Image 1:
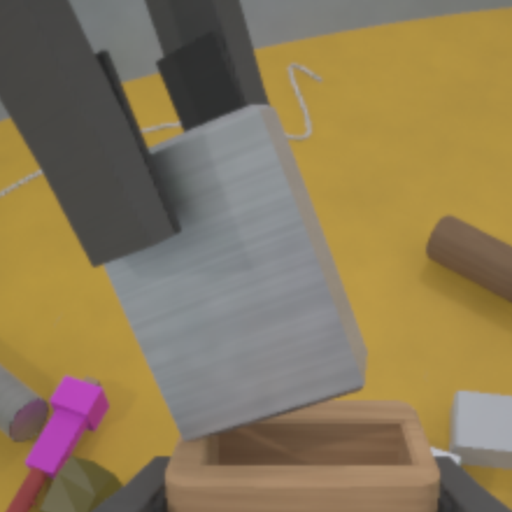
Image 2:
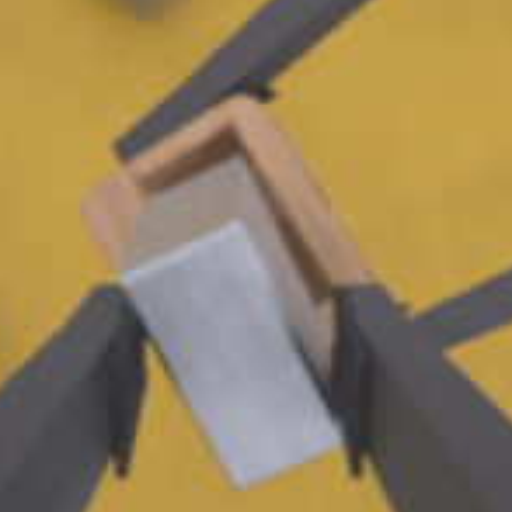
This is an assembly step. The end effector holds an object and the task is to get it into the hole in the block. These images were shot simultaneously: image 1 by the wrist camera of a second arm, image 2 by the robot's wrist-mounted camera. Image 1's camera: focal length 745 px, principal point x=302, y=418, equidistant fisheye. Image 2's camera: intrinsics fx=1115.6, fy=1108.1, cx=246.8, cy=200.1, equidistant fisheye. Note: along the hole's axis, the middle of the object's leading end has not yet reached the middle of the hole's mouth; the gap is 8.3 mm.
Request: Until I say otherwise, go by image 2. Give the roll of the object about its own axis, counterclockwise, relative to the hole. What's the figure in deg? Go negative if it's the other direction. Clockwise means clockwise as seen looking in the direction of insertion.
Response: -7
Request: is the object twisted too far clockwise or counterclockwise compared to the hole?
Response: clockwise
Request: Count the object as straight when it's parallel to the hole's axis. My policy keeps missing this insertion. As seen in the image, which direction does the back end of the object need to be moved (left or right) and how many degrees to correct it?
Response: Left, 11 degrees
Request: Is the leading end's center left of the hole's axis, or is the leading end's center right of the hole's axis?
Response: right
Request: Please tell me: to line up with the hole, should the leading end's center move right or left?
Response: left
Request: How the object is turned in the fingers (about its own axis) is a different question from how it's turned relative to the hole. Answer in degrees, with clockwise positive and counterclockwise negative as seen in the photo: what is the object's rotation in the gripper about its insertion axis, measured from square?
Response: -26°
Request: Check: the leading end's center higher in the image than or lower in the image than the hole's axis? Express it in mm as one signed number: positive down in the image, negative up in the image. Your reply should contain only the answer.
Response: 5.3
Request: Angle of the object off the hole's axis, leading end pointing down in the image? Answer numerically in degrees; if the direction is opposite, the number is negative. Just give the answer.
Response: -18
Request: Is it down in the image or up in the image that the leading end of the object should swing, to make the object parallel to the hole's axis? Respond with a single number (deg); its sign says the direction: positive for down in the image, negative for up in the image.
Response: 18
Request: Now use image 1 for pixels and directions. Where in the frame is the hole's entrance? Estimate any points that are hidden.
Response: x=309, y=440
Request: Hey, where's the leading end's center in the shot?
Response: x=280, y=400
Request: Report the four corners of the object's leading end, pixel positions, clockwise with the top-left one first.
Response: x=211, y=408, x=363, y=360, x=360, y=390, x=193, y=442
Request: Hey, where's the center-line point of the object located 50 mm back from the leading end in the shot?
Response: x=181, y=160
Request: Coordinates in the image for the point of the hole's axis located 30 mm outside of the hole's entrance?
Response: x=309, y=293
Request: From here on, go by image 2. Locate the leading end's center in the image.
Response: x=237, y=263
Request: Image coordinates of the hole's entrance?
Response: x=233, y=237
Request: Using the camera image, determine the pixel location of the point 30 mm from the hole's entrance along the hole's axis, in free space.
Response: x=198, y=226
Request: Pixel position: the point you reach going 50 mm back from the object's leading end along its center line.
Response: x=236, y=356
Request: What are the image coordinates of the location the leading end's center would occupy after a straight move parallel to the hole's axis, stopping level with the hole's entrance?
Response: x=245, y=265
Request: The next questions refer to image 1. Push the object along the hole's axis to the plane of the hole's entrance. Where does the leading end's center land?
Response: x=280, y=439
